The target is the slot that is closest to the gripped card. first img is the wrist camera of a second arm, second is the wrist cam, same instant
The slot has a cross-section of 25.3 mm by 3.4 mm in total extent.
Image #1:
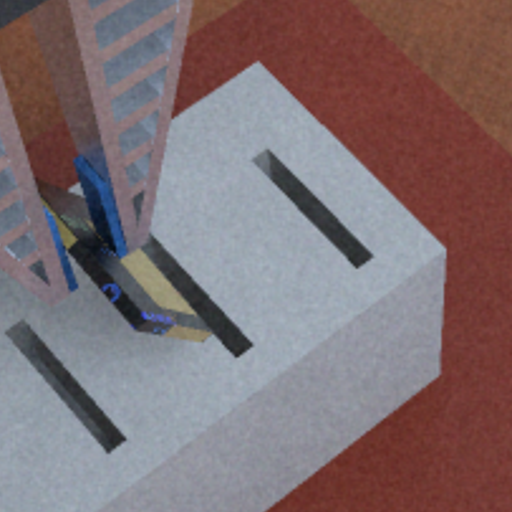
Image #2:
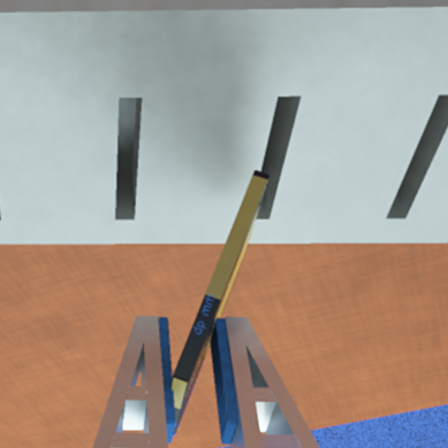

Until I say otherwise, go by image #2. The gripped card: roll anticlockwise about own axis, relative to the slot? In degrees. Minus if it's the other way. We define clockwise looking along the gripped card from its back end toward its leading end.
-1
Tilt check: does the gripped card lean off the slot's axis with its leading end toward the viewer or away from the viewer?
Toward
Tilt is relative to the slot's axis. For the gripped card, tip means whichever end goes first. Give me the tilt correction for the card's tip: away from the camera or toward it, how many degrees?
Away from the camera, 6°
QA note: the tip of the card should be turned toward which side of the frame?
Left
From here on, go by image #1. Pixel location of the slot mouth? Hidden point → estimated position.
(191, 293)
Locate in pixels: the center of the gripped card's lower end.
(153, 273)
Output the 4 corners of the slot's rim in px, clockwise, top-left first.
(130, 243), (148, 230), (254, 345), (236, 358)
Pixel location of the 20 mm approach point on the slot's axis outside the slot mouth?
(176, 222)
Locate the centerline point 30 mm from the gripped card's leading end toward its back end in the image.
(83, 252)
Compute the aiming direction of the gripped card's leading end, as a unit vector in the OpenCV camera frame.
[0.13, 0.03, 0.99]
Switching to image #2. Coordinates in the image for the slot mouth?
(273, 163)
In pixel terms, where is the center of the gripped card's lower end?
(248, 217)
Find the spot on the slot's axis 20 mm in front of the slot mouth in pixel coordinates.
(292, 259)
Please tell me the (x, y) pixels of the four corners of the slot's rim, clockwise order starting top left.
(277, 96), (301, 96), (269, 219), (249, 219)
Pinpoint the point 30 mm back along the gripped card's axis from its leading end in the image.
(178, 396)
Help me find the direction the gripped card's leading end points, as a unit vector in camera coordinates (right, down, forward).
[0.39, -0.85, 0.34]
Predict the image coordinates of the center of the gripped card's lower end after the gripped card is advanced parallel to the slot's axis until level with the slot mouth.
(240, 163)
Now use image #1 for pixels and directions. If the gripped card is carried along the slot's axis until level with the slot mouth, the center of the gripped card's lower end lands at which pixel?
(163, 314)
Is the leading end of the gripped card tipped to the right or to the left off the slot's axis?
Right
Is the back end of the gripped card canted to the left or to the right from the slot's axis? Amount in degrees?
Left, 14°
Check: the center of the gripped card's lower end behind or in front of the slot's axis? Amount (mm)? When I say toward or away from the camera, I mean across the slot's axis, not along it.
In front, 2 mm
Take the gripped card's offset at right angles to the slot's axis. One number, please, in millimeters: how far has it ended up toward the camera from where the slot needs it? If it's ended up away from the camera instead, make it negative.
+2 mm
